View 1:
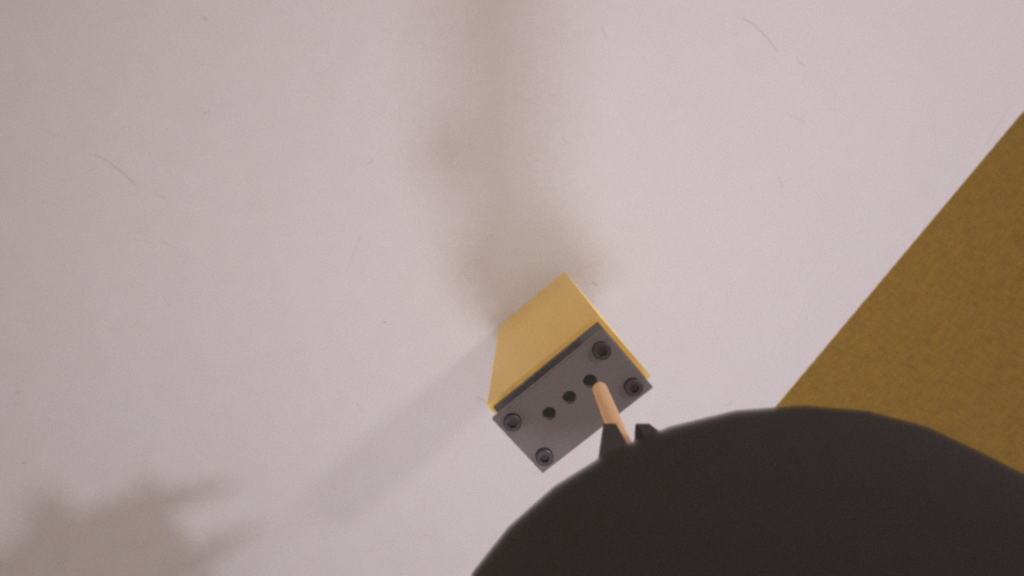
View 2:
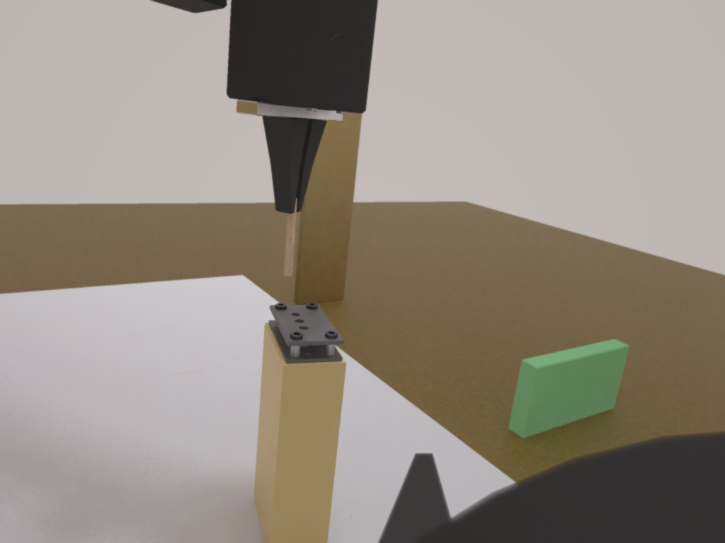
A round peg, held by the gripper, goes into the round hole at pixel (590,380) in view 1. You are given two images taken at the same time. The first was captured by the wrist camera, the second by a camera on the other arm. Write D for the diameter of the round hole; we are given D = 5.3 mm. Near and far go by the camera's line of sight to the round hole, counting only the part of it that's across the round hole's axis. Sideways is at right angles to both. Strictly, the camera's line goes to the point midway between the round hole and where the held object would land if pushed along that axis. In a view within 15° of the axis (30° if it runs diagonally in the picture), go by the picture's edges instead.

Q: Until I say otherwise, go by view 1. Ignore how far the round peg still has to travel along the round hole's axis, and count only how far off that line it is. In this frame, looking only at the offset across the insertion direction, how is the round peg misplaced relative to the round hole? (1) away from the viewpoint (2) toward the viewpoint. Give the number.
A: 2
